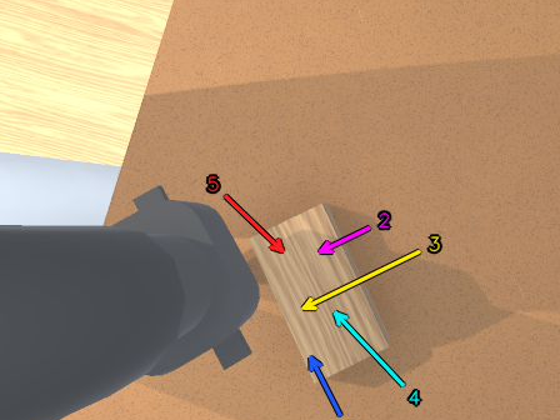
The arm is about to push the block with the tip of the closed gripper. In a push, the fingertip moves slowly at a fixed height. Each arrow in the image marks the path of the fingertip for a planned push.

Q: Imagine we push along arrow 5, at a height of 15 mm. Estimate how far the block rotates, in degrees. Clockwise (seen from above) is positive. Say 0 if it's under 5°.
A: 0
